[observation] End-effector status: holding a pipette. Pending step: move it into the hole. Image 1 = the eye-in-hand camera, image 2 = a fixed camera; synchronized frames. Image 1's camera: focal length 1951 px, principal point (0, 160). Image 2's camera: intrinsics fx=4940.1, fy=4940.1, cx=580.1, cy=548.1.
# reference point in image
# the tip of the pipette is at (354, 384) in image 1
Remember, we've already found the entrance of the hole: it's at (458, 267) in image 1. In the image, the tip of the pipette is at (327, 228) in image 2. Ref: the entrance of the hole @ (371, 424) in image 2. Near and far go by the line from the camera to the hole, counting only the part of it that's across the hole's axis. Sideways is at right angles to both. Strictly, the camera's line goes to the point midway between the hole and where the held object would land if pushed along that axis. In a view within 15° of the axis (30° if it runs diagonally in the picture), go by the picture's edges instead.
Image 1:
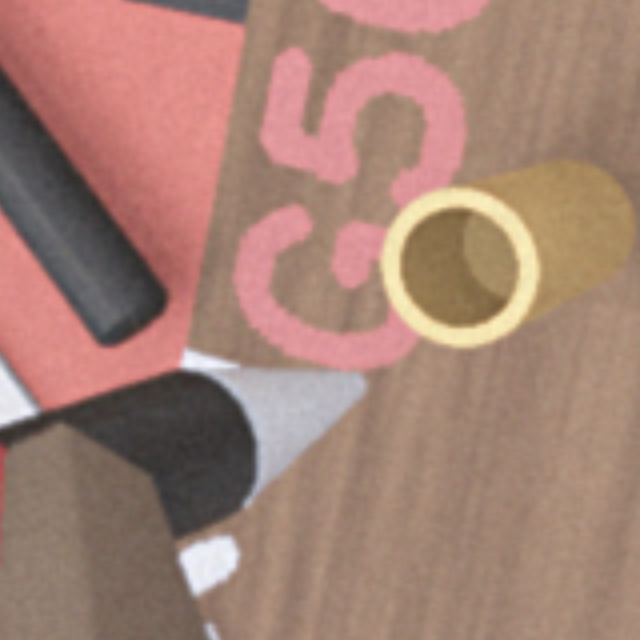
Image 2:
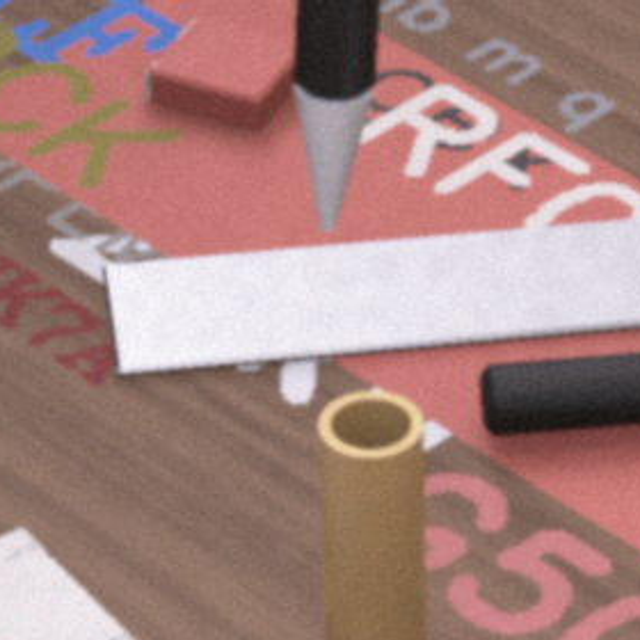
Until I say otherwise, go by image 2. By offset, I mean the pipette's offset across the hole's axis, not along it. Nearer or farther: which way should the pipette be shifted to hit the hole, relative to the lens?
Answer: Nearer
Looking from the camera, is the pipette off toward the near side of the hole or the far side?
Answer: Far side
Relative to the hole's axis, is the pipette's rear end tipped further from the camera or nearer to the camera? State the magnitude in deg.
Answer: 11° further
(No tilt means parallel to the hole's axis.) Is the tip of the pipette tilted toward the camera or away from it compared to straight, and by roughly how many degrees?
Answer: Toward the camera, 11°
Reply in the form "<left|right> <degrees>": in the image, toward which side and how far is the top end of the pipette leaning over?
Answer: right 4
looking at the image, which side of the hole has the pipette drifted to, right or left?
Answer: left
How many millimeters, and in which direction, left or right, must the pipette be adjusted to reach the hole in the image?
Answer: 4.3 mm, right
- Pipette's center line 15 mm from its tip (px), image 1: (221, 435)
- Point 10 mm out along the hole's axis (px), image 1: (417, 283)
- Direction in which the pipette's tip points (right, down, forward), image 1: [0.65, -0.11, 0.75]
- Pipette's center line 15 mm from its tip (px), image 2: (333, 104)
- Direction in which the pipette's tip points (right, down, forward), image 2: [-0.07, 0.87, 0.49]
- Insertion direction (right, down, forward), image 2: [-0.01, 0.76, 0.65]
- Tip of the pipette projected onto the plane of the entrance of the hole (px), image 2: (332, 416)
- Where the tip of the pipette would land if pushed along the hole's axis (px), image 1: (474, 326)
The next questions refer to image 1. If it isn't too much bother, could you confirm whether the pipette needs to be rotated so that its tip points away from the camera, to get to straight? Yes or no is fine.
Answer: Yes
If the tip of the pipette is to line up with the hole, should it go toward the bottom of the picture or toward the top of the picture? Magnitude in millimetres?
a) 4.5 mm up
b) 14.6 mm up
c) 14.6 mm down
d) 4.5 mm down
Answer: a
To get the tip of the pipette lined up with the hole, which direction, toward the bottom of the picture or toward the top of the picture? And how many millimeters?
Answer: 4.5 mm up
